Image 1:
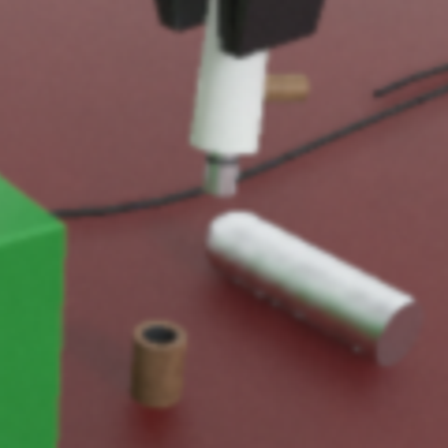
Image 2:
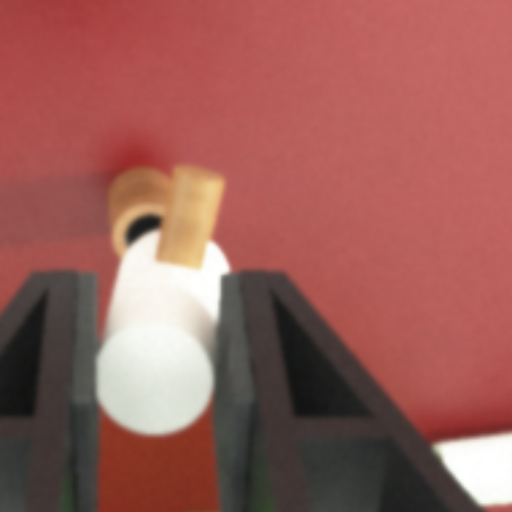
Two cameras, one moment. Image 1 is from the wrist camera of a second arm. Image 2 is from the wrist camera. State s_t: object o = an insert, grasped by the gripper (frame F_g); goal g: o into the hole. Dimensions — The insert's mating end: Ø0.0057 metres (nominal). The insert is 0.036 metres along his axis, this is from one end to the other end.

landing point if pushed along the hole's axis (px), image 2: (157, 170)
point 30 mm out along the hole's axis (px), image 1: (172, 188)
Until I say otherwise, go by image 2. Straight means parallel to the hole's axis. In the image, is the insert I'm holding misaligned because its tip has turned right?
Yes
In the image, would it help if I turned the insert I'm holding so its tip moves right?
No
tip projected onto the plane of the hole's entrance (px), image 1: (204, 324)
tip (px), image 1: (218, 192)
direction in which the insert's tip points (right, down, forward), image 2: [0.10, -0.37, 0.92]
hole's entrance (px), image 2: (149, 236)
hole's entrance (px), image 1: (160, 334)
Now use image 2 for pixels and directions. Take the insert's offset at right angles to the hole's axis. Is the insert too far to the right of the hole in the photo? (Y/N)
Y
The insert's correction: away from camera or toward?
Away from the camera.
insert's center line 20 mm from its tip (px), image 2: (166, 317)
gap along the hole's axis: 2.74 cm
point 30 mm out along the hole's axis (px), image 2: (170, 344)
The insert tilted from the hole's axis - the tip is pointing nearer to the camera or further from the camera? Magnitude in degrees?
11° further
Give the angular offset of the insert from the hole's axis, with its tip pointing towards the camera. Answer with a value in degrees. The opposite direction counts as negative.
-11
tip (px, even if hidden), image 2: (178, 260)
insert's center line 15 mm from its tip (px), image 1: (228, 107)
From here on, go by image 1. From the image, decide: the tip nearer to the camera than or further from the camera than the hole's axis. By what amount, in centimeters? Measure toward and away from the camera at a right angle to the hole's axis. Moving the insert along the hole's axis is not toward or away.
0.52 cm further
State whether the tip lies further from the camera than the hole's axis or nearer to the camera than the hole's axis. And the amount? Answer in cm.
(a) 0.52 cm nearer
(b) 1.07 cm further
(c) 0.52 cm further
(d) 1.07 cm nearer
c
